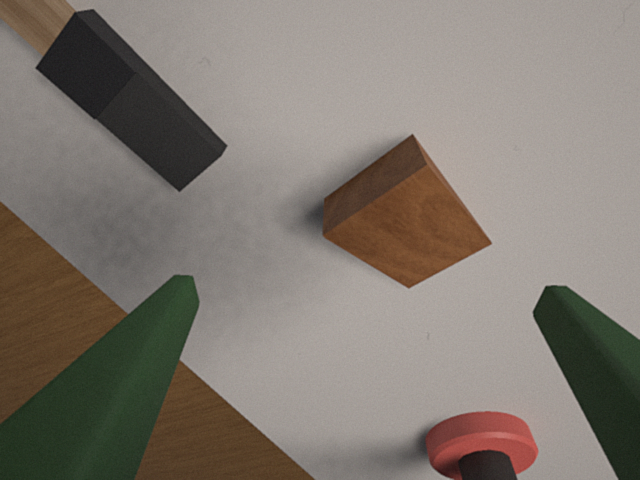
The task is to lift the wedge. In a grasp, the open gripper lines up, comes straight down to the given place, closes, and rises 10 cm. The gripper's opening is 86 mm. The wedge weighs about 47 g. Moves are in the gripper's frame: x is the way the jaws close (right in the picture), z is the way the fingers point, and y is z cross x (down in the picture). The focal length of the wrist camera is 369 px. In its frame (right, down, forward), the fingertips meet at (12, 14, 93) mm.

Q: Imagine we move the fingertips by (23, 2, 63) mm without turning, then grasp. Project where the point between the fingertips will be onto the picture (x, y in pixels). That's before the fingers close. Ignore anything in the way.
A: (414, 184)

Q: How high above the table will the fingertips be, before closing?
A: 37 mm

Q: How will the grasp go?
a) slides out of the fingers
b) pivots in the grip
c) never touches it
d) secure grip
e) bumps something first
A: c
